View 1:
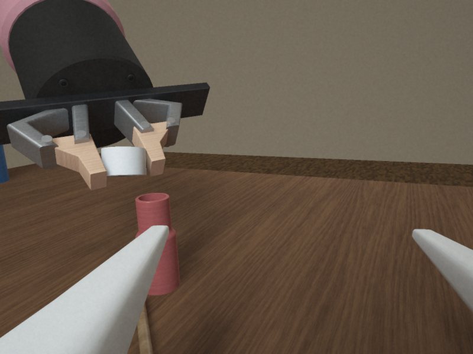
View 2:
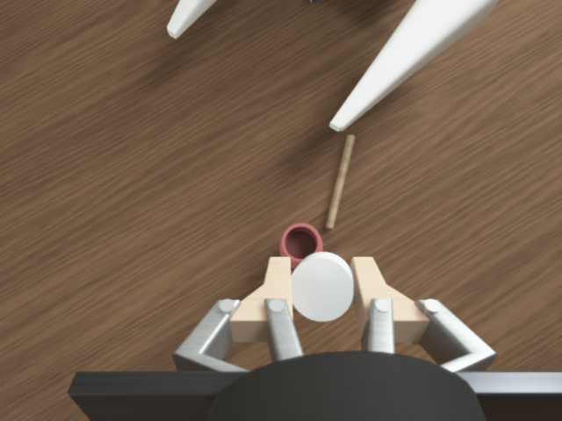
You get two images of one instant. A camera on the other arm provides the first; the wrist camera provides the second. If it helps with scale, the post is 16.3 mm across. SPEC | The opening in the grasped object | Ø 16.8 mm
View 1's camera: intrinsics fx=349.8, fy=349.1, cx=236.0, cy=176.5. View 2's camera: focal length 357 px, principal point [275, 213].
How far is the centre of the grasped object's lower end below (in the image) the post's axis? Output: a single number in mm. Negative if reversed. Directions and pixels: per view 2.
15
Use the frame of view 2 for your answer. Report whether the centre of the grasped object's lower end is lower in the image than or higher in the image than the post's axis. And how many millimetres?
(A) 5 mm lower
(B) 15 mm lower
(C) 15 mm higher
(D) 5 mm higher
B
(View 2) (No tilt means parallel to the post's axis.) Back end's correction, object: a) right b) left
a
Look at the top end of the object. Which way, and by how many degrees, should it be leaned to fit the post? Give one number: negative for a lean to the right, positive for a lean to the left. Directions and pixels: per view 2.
-8°
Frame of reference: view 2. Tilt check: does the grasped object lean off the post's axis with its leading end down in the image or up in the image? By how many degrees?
up, 12°
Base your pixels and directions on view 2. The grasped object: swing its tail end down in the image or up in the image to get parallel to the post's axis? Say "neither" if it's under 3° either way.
up
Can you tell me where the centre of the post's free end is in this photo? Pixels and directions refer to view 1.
[152, 197]
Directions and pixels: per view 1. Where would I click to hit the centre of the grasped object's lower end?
[124, 176]
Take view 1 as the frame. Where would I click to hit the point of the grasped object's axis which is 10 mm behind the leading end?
[123, 156]
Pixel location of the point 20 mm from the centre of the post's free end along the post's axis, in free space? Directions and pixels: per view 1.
[148, 156]
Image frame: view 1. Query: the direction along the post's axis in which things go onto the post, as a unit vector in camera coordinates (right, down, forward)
[0.04, 0.97, 0.22]
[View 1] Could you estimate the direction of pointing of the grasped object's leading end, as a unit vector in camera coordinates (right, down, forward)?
[0.03, 1.00, -0.03]
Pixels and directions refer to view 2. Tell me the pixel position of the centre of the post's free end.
[301, 242]
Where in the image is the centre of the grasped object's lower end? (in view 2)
[323, 280]
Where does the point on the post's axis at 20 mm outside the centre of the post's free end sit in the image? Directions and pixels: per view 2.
[301, 237]
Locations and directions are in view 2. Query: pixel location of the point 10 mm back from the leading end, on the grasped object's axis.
[321, 287]
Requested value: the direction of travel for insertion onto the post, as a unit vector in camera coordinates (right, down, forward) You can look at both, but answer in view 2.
[0.07, 0.18, 0.98]
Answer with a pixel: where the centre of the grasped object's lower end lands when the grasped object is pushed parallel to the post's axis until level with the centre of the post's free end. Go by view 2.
[322, 280]
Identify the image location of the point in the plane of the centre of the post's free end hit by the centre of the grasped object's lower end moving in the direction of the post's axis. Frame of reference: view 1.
[126, 193]
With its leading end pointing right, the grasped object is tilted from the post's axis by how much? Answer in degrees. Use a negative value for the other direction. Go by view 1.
-4
